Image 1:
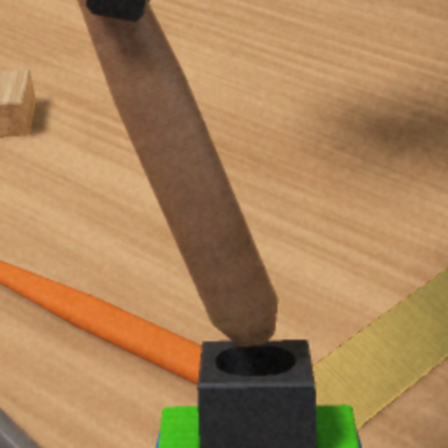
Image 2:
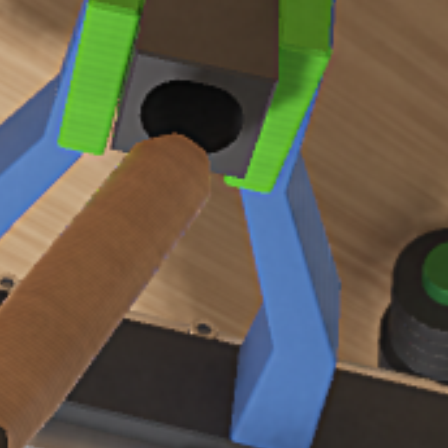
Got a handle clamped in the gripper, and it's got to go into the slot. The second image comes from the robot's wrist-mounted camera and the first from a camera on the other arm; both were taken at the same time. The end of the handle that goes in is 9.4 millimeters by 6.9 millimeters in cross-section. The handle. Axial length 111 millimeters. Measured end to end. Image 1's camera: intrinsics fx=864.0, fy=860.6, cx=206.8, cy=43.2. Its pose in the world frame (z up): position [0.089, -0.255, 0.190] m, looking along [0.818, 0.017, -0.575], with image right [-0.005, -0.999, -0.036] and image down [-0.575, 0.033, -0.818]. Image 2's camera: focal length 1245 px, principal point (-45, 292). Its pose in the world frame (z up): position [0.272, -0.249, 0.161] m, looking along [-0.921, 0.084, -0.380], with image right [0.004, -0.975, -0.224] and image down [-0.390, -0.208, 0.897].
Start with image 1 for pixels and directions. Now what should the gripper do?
Tilt the handle's rear end 19.1° to the right and 8.3° away from the viewer, pivoting on its leading end. Turn it 16.0° anticlockwise, as seen from its rear end. Move the handle 2.0 mm away from the viewer. Then push it straight in.
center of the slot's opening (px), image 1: (255, 360)
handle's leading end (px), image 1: (255, 335)
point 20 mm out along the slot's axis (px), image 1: (251, 214)
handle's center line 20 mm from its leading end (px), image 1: (198, 203)
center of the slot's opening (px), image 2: (191, 117)
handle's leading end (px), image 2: (184, 155)
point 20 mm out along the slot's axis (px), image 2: (180, 223)
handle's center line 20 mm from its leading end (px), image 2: (97, 267)
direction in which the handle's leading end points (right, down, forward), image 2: [0.52, -0.59, 0.61]
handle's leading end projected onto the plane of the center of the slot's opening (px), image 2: (186, 133)
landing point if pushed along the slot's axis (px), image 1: (256, 367)
